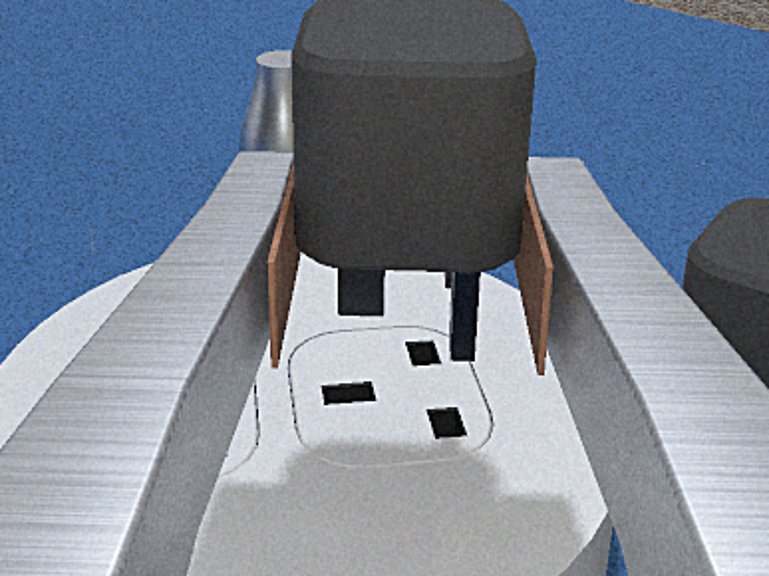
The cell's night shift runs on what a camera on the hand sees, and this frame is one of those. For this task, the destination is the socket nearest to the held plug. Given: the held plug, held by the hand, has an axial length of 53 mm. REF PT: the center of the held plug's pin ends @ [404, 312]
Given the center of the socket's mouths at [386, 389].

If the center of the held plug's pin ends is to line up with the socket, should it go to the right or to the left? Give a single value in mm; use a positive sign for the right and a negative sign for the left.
-2.8
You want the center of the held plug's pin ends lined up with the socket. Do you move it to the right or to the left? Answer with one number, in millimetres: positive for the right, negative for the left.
-2.8
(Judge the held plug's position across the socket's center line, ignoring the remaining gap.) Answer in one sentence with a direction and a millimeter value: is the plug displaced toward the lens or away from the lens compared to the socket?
It is displaced 10.8 mm toward the lens.
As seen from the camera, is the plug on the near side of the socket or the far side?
near
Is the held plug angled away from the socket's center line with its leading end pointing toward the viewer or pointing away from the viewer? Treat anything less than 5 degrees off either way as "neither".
neither
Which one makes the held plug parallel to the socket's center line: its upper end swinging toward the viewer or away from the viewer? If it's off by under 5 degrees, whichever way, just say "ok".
ok
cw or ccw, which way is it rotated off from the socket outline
cw
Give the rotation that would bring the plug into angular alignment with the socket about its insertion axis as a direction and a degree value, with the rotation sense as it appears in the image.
anticlockwise 11 deg
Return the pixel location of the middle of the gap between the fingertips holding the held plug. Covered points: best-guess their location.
[407, 201]
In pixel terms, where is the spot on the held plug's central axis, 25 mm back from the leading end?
[408, 185]
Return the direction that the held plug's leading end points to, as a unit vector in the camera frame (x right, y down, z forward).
[-0.01, 0.92, 0.40]
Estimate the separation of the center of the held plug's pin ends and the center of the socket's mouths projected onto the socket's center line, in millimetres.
25.0
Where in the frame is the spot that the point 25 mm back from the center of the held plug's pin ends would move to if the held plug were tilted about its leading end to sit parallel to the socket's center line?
[408, 185]
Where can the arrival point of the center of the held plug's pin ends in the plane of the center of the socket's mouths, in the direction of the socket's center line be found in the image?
[400, 427]
